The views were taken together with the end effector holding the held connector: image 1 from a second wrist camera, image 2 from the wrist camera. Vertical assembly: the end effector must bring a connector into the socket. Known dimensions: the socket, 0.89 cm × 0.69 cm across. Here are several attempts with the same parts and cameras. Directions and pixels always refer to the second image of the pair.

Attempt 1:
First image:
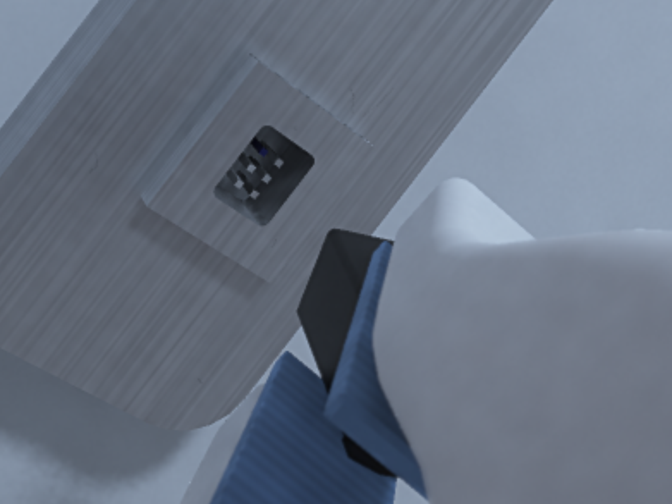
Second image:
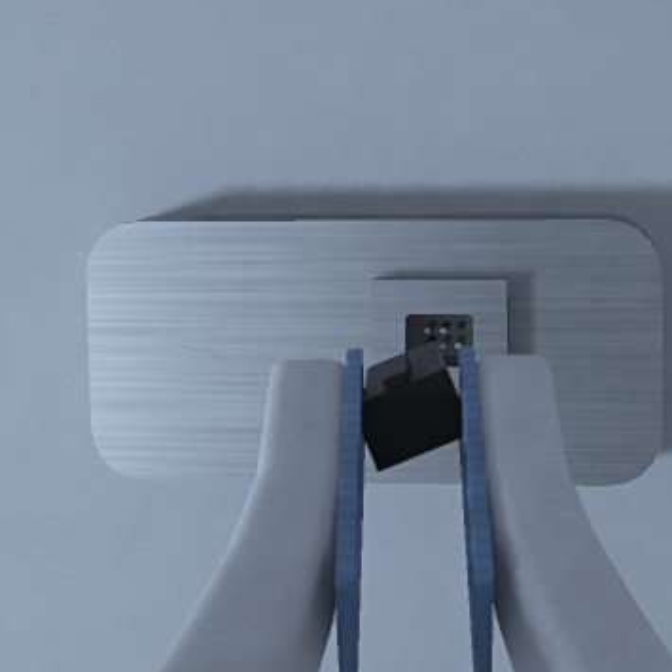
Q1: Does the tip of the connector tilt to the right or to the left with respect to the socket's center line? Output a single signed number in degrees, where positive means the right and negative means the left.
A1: -8
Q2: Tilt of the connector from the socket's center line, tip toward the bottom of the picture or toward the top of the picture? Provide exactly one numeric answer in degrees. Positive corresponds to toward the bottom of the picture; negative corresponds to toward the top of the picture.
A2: 0
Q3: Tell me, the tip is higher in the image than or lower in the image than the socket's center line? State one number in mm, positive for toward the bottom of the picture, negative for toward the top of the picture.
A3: 0.0
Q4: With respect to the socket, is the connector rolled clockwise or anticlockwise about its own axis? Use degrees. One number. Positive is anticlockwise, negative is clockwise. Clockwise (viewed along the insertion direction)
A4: 21

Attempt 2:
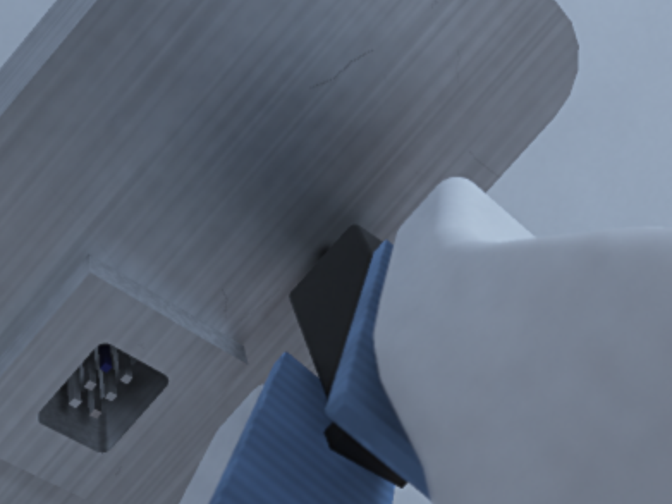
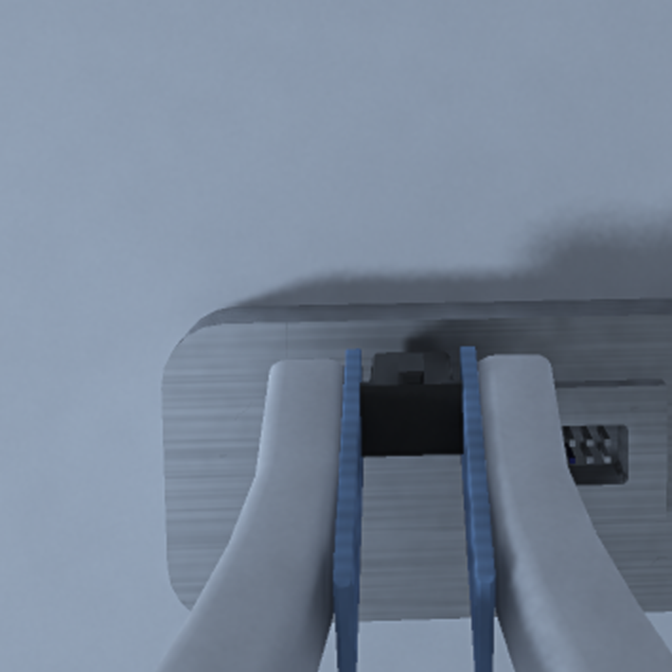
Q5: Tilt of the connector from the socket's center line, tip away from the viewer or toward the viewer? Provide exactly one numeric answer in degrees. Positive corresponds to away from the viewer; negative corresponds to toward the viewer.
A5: 2
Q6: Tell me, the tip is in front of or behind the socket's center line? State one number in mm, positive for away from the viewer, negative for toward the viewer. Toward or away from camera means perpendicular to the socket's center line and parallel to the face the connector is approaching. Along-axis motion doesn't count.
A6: -13.7
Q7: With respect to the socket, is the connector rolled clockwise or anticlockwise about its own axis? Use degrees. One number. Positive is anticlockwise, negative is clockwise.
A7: 0

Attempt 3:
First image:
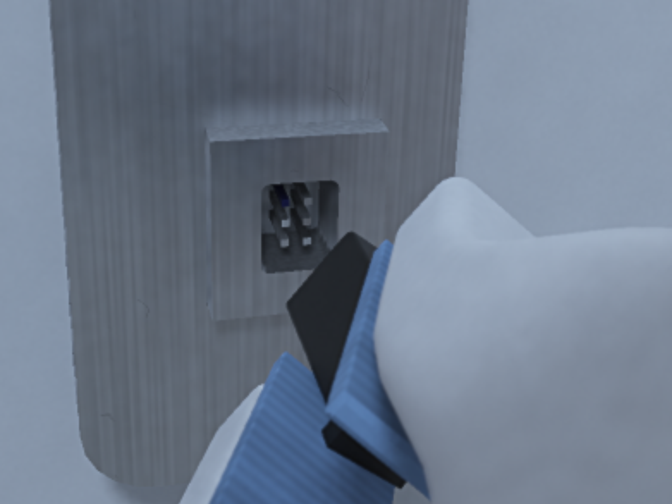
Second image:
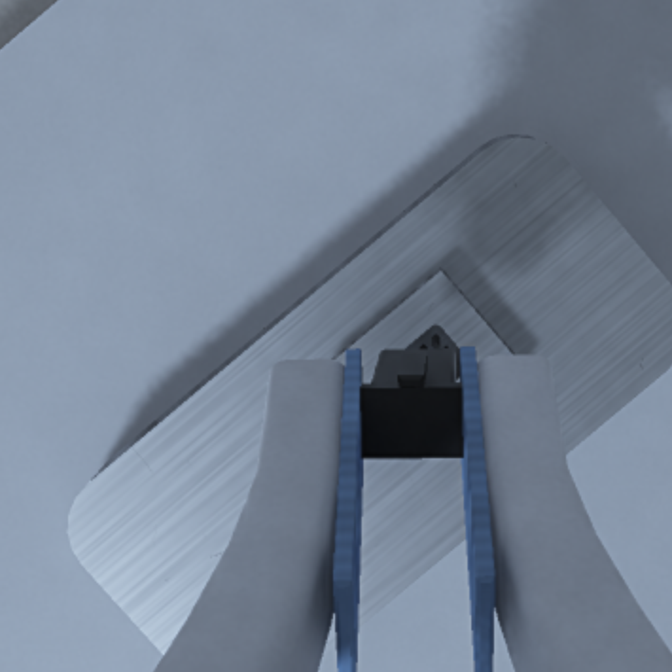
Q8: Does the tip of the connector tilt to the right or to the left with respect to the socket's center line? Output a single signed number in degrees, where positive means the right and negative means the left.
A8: 1
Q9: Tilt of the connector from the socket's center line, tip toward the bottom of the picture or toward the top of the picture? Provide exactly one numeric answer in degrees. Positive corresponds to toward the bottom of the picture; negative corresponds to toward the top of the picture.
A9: -1
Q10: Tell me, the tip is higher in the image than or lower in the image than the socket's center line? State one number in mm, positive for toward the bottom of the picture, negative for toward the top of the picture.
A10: -1.2
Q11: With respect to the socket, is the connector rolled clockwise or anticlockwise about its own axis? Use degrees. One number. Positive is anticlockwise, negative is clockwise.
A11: -39
